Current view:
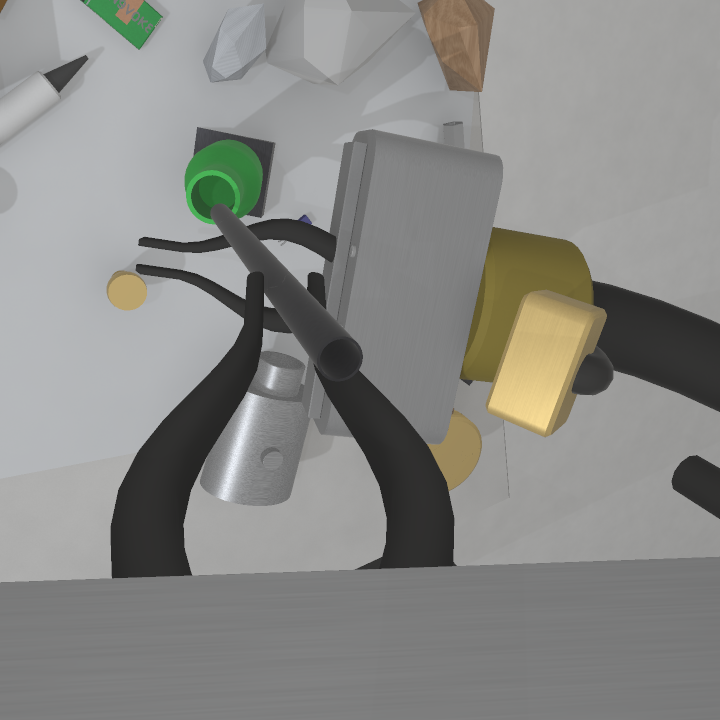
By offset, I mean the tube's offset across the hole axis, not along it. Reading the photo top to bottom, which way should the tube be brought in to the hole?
Toward the top
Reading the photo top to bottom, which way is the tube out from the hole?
Toward the bottom
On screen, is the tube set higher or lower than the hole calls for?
lower
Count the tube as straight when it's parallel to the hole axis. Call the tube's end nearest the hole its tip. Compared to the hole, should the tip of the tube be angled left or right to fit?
Right.
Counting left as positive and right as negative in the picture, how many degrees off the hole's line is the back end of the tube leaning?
-10°
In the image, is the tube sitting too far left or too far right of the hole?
Right
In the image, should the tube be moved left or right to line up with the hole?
Left
